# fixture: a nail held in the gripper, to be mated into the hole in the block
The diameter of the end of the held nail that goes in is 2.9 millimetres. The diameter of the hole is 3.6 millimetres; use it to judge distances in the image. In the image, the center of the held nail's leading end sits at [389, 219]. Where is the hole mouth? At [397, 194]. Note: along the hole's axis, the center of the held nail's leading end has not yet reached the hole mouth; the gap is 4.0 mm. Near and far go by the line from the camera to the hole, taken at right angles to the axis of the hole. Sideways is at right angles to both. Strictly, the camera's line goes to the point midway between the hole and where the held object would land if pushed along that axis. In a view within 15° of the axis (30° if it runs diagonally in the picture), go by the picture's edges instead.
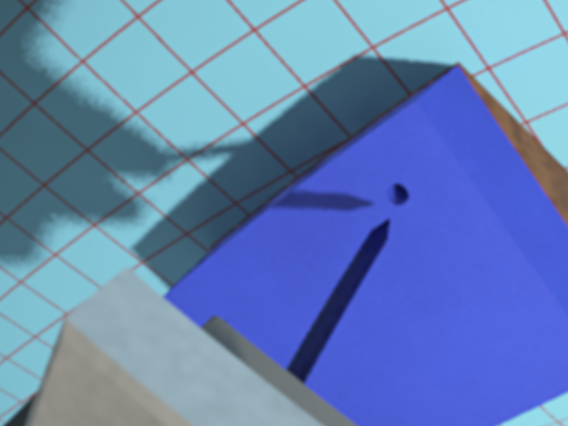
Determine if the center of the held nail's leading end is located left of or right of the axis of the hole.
Right
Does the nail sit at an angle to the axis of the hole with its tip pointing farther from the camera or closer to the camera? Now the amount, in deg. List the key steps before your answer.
Tip at [389, 219]
30 mm back along its center line: [307, 354]
If it were straight, that would be at [306, 323]
The difference has a component of 25.7 px farther from the camera
At about 6.28 px/mm, that's 25.7 / 6.28 = 4.1 mm
Its rear end leans asin(4.1 / 30) = 8° that way, so its tip points closer to the camera
=> Closer, 8 deg
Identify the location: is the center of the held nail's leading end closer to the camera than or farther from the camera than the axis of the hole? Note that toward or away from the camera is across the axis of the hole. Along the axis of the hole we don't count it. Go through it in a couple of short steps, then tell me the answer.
Tip at [389, 219], hole at [397, 194]
Gap along the axis ≈ 4.0 mm
Pushed straight in, it lands at [398, 208]
Its miss has a component of 10.6 px farther from the camera
Scale that way ≈ 5.78 px/mm
Offset = 10.6 / 5.78 = 1.8 mm
=> Farther
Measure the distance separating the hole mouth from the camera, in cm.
13.0 cm
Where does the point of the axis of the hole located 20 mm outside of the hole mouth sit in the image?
[347, 253]
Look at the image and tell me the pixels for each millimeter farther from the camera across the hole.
5.8
